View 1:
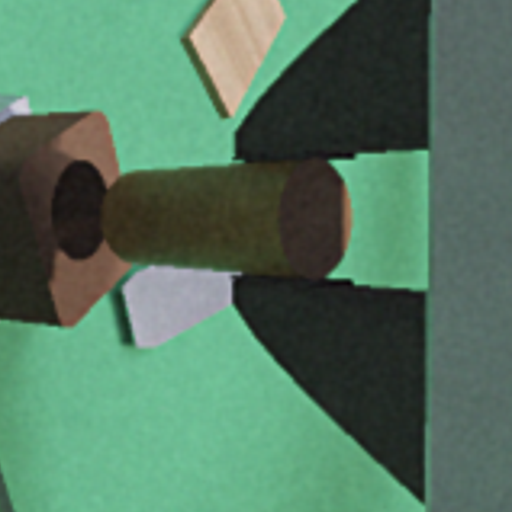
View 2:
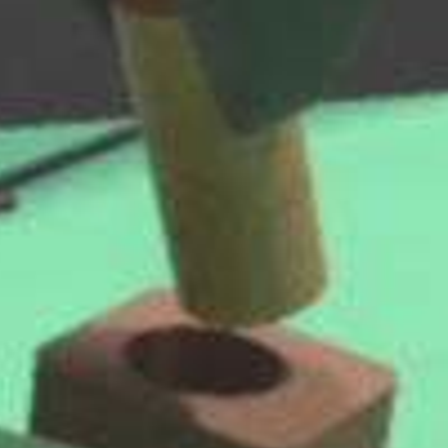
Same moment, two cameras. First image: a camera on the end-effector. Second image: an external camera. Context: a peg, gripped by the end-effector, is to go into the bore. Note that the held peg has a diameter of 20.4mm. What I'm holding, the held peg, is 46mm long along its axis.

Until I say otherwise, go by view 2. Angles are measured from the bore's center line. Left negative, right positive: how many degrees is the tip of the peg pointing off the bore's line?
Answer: 16°

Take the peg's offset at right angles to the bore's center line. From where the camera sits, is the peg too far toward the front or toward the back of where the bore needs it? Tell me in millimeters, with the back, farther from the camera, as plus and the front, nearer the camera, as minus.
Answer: +1.9 mm

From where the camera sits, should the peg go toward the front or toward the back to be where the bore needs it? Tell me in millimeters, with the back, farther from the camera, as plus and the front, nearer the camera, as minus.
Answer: -1.9 mm

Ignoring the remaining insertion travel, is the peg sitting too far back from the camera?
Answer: Yes.

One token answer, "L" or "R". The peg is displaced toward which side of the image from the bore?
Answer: R

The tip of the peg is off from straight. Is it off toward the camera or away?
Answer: away

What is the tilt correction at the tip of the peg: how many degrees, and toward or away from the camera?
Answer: 10° toward the camera
